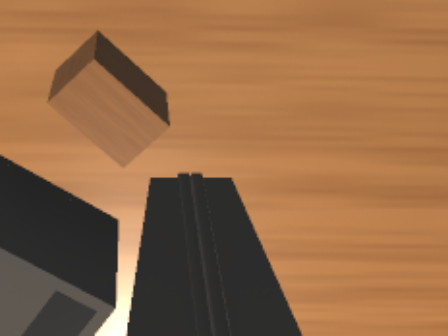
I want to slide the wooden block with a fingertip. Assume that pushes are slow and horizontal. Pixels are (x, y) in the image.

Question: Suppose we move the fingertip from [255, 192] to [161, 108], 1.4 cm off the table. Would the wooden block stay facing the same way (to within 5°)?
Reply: No
